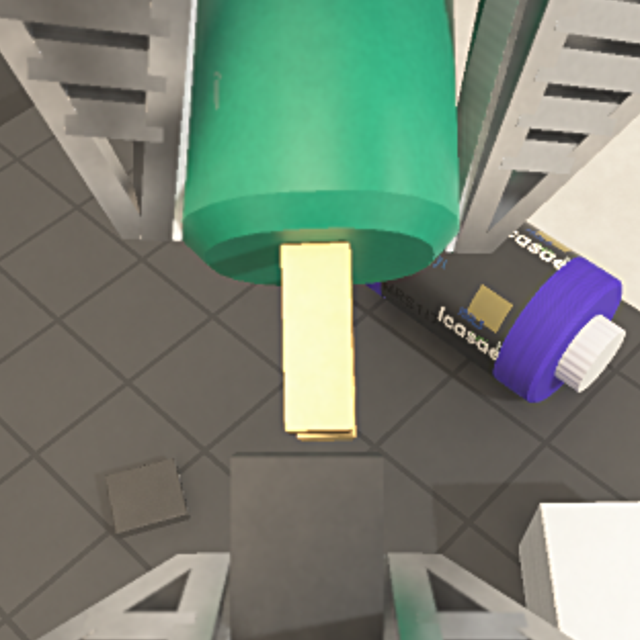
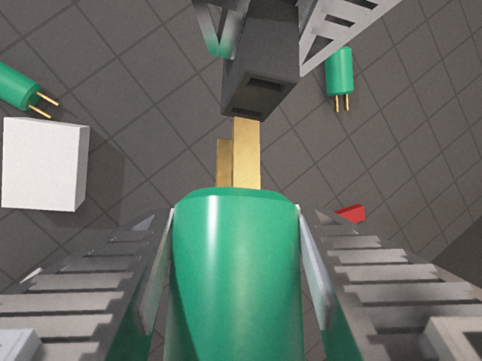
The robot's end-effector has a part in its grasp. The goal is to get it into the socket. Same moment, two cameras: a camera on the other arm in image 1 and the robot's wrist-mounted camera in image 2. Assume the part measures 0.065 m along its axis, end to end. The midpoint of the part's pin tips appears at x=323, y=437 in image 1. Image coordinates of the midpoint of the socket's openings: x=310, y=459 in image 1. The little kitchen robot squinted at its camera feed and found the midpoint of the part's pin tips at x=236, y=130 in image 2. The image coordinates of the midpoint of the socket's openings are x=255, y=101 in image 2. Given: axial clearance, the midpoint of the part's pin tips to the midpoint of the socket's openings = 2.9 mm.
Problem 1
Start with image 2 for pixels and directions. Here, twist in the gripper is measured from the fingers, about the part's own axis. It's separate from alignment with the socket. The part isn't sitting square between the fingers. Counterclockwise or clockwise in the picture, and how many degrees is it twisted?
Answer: Clockwise, 21°
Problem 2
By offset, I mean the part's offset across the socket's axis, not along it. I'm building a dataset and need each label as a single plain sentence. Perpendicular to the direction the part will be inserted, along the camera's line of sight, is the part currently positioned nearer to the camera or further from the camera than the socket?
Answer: It is positioned further from the camera.
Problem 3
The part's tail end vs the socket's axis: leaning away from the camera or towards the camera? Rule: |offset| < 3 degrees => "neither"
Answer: neither
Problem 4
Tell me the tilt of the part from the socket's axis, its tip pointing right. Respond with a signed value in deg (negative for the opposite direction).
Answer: -2
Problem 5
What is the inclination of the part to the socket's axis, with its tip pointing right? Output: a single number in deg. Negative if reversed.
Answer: -2
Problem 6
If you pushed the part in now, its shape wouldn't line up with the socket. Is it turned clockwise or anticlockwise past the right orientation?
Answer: It's turned clockwise past it.
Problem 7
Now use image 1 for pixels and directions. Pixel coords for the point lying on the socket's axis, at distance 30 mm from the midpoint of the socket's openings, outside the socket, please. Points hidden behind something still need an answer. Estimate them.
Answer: x=310, y=131
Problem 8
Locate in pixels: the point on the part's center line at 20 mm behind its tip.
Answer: x=319, y=243
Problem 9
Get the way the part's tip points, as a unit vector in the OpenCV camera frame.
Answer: [0.02, 1.00, -0.01]
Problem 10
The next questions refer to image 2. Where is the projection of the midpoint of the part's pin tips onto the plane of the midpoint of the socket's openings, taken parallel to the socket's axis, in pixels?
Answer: x=237, y=119
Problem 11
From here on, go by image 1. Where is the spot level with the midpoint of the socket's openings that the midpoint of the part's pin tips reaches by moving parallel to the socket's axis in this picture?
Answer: x=323, y=466
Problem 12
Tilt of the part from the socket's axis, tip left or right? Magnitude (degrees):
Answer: 1 degree right
